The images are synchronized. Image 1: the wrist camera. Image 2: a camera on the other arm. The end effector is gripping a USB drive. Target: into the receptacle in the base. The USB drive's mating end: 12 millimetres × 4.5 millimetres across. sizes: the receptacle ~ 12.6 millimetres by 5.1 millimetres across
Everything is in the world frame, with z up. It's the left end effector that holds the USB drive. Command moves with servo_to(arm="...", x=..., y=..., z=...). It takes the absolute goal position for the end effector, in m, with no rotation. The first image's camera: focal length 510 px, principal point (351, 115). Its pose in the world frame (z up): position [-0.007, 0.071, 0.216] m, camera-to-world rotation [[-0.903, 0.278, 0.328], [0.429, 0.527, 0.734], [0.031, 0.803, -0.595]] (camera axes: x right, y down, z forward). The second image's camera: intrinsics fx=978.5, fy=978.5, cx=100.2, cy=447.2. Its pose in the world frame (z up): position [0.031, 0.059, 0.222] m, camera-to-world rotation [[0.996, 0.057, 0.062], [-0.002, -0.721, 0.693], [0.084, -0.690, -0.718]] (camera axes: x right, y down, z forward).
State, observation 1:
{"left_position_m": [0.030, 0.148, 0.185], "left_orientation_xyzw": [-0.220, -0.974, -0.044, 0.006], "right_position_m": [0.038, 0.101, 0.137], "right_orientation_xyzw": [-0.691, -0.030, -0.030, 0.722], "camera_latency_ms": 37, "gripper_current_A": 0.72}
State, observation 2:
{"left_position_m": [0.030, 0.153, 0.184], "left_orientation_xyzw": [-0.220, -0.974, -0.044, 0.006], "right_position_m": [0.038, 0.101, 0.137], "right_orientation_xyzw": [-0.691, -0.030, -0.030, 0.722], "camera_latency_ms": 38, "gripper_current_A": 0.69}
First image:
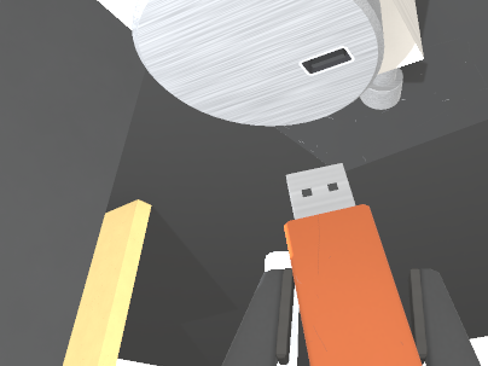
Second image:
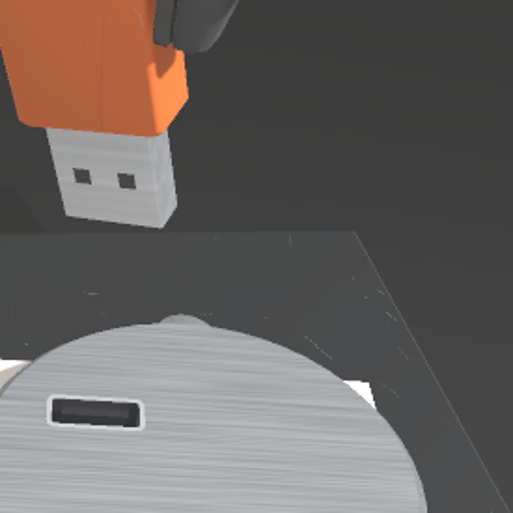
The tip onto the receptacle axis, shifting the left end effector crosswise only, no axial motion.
servo_to(arm="left", x=0.030, y=0.159, z=0.184)
